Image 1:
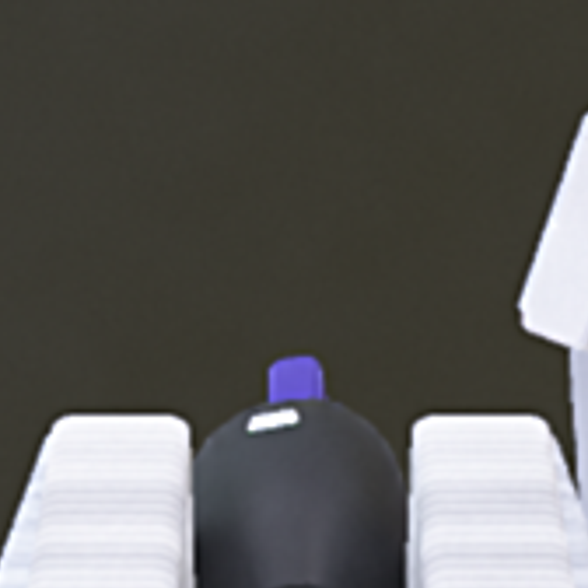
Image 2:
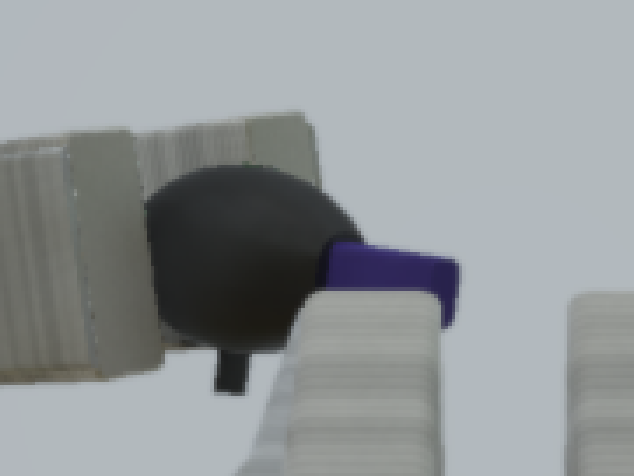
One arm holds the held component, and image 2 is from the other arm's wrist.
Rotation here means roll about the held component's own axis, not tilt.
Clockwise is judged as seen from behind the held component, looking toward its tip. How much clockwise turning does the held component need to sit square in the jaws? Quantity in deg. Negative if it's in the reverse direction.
11
